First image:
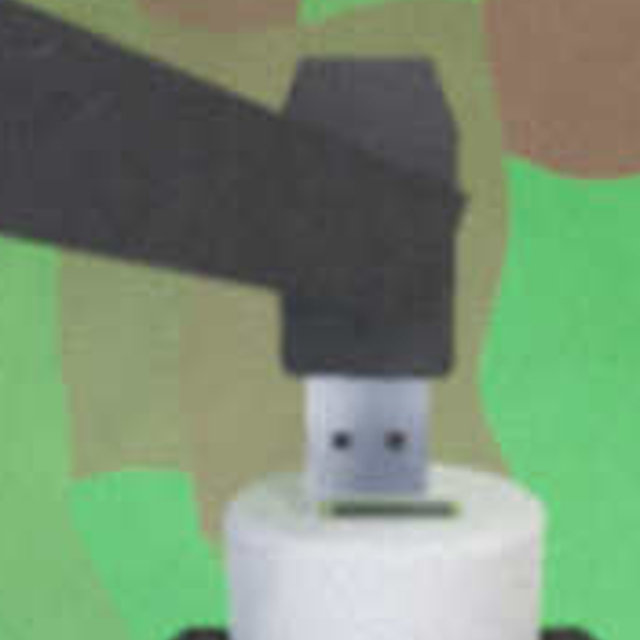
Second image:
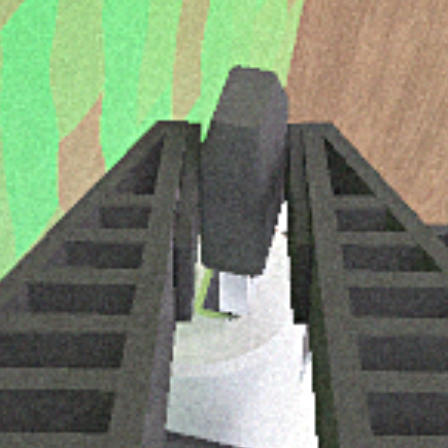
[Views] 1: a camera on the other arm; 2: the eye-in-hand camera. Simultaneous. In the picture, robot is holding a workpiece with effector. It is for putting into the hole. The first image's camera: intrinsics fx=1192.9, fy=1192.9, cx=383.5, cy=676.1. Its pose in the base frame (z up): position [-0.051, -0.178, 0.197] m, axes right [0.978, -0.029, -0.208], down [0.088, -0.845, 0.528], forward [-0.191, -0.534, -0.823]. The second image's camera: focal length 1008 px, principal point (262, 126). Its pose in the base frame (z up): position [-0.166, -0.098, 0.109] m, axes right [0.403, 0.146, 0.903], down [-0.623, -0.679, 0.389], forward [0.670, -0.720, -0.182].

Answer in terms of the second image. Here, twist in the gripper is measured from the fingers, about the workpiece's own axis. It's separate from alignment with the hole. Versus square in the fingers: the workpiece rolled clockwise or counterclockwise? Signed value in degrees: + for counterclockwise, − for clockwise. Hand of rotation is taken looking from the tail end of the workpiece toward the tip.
-13

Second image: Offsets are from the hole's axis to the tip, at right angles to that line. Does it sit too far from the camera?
No.

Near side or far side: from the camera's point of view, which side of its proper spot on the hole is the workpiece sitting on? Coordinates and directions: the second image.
Near side
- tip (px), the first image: (369, 491)
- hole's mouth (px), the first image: (390, 510)
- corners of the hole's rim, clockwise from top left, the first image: (331, 503), (449, 503), (452, 517), (329, 517)
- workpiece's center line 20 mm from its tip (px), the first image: (368, 284)
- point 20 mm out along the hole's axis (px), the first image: (391, 312)
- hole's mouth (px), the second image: (226, 280)
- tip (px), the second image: (242, 283)
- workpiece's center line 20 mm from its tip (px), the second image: (244, 195)
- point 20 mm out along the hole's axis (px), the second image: (226, 195)
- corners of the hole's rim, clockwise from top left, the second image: (220, 247), (251, 252), (233, 315), (201, 309)
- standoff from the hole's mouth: 2.9 mm
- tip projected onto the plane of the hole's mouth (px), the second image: (242, 294)
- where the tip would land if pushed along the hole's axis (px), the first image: (369, 519)

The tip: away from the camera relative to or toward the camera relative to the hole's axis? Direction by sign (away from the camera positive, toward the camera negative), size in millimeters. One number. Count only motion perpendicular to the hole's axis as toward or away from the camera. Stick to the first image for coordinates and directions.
-3.1

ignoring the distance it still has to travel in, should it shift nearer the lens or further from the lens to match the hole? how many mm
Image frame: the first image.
further from the lens, 3.1 mm
